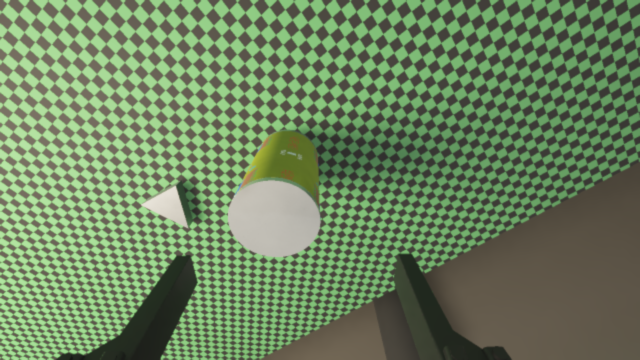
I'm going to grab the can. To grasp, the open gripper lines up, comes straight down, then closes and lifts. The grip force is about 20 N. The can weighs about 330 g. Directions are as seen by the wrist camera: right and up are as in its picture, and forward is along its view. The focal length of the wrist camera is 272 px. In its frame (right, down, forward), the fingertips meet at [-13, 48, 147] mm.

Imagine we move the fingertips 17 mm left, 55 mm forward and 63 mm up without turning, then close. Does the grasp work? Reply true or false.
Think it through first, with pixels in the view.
Open fingertips: [206, 159] and [352, 159]
Their height above the table: 97 mm
Way in: clear.
The fingers overlap it by 25 mm from their tips.
They meet a corner or a slope.
That's too steep for friction to hold.
Answer: false

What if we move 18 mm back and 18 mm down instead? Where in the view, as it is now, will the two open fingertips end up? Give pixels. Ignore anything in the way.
[177, 319] and [405, 316]

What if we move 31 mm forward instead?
[216, 253] and [382, 252]

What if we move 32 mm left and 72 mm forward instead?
[195, 239] and [330, 238]

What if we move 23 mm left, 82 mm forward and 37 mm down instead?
[212, 281] and [341, 280]
